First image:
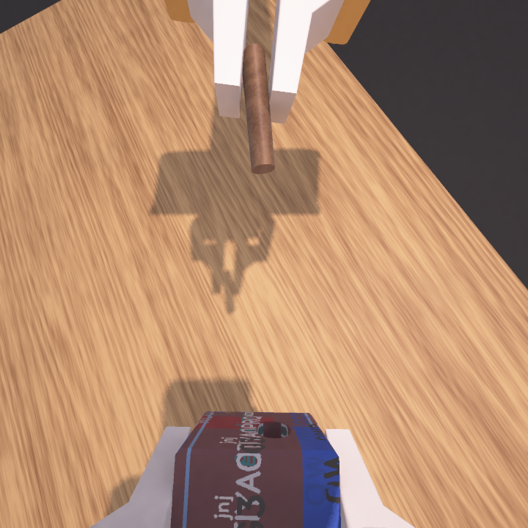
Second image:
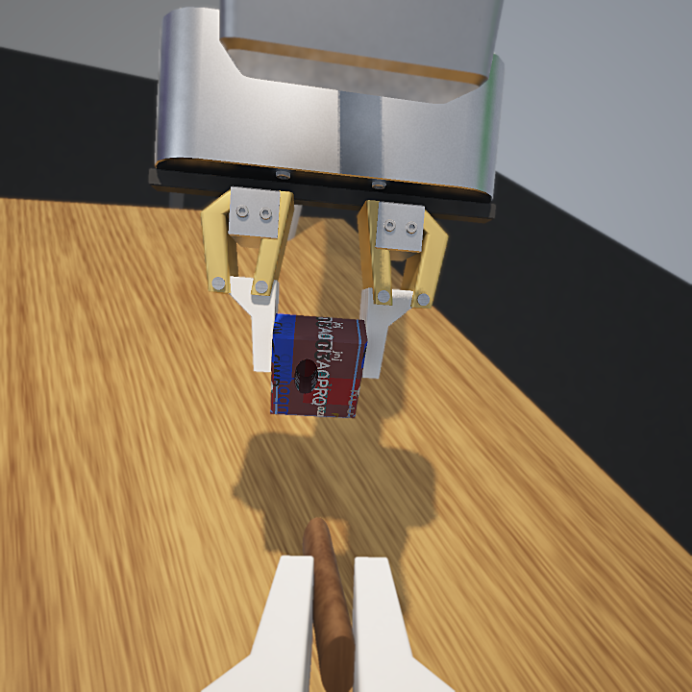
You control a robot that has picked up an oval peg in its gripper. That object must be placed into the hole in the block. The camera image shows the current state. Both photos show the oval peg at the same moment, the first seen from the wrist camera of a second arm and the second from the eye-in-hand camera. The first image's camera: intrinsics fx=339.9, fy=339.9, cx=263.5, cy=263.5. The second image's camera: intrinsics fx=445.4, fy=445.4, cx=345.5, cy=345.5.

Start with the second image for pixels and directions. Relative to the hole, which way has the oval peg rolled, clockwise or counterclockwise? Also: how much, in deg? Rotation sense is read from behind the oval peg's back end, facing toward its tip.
3 degrees counterclockwise
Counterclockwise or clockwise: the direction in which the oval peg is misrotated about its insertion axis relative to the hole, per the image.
counterclockwise
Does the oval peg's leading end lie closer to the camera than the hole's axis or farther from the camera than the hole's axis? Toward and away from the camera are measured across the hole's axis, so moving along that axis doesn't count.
closer
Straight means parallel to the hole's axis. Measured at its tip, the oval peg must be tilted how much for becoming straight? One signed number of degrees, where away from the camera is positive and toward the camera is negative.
-16°
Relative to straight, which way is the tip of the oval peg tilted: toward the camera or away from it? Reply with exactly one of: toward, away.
away
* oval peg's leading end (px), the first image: x=263, y=169
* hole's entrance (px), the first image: x=273, y=428
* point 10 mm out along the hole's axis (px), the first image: x=273, y=388
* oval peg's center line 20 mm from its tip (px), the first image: x=256, y=98
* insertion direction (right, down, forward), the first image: [-0.02, 0.98, -0.21]
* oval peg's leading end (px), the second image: x=316, y=542
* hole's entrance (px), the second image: x=306, y=377
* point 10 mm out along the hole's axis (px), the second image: x=305, y=394
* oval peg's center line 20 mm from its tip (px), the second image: x=329, y=614
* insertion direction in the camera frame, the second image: [-0.05, -0.55, 0.83]
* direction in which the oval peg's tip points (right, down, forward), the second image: [-0.19, -0.29, 0.94]
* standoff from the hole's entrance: 70.6 mm
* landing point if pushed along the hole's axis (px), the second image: x=317, y=368
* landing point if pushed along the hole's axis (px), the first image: x=258, y=433
